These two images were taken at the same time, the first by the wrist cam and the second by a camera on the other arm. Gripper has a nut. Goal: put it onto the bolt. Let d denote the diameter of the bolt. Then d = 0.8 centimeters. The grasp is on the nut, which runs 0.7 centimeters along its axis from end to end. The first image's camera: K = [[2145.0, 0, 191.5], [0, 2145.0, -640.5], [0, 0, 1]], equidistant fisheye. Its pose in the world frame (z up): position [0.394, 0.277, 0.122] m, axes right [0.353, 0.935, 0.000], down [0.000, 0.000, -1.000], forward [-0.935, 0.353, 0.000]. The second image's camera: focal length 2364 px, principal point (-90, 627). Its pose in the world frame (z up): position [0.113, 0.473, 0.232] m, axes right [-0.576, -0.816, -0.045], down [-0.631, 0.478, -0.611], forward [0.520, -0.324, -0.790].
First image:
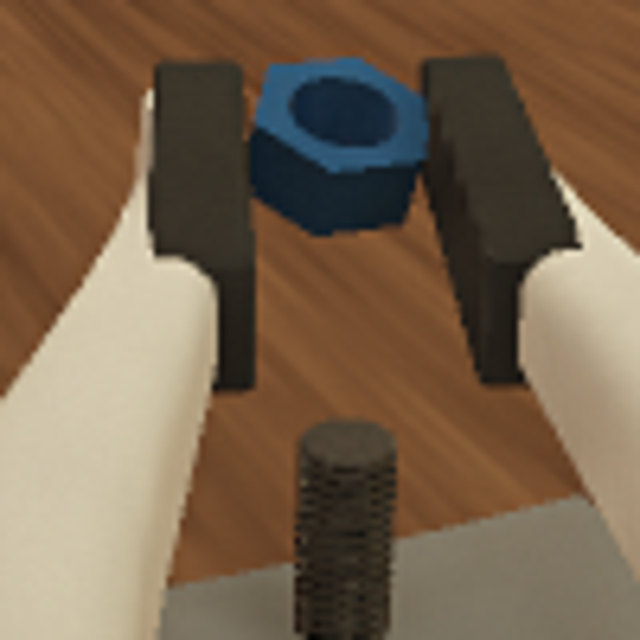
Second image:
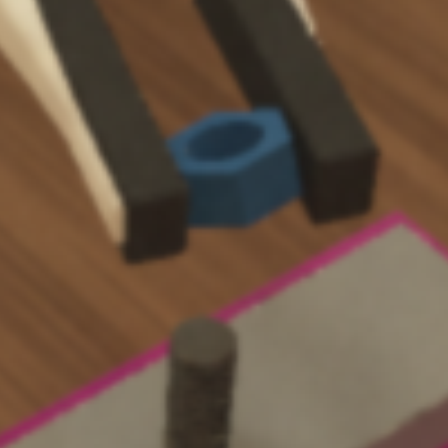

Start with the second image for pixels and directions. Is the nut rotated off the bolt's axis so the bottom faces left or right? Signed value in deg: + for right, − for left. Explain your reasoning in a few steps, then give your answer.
Bottom at (237, 198)
10 mm back along its center line: (218, 113)
If it were straight, that would be at (243, 124)
The difference has a component of 25.8 px left
At about 9.75 px/mm, that's 25.8 / 9.75 = 2.6 mm
Its top leans asin(2.6 / 10) = 15° that way, so its bottom points right
=> 15
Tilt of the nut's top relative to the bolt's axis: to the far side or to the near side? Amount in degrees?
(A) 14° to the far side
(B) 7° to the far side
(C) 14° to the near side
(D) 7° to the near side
A
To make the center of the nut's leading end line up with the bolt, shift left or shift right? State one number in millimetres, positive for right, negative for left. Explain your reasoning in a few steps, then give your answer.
Bottom at (237, 198), bolt at (203, 339)
Gap along the axis ≈ 22.2 mm
Pushed straight on, it lands at (224, 345)
Its miss has a component of 21.0 px right
Scale that way ≈ 8.85 px/mm
Offset = 21.0 / 8.85 = 2.4 mm
=> -2.4
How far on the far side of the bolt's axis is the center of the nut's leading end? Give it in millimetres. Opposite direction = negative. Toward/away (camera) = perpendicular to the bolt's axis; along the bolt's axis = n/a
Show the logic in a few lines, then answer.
The second image: bottom at (237, 198), bolt at (203, 339)
The first image: bottom at (327, 180), bolt at (347, 439)
Let g be the gap along the axis, d the offset away from the second image's camera, and s the offset to the right in the second image
s ≈ 2.4 mm
In the second image it looks 15.0 mm out along the axis: 0.7 g + 0.71 d = 15.0
In the first image it looks 20.1 mm out along the axis: 0.88 g - 0.46 d + 0.15 s = 20.1
Solving: g = 22.1 mm, d = -0.7 mm
=> -0.7
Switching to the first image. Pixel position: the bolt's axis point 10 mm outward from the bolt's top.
(350, 329)
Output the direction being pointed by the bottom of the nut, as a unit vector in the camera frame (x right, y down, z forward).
[-0.16, 0.94, 0.31]
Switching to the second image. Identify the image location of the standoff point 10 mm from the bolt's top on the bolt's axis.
(208, 275)
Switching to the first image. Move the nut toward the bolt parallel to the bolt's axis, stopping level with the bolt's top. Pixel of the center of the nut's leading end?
(322, 430)
